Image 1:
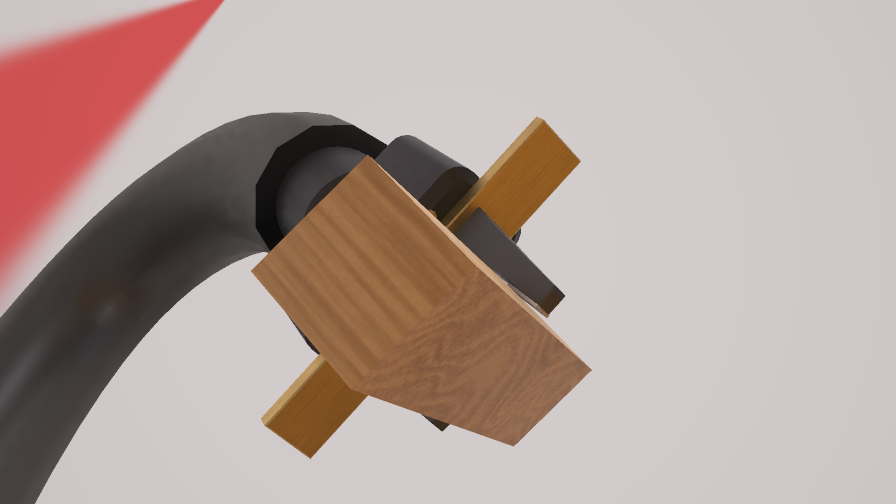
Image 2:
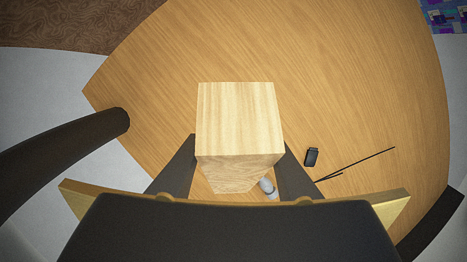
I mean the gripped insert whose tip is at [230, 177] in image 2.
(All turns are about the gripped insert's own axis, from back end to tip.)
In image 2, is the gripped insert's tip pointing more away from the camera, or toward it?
Away
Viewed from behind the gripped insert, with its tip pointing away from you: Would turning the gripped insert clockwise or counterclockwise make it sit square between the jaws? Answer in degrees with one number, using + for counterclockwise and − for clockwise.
-4.1
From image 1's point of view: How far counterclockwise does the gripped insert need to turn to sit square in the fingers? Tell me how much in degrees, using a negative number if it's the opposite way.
4.1
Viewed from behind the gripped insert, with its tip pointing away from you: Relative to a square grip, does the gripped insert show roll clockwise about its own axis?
No
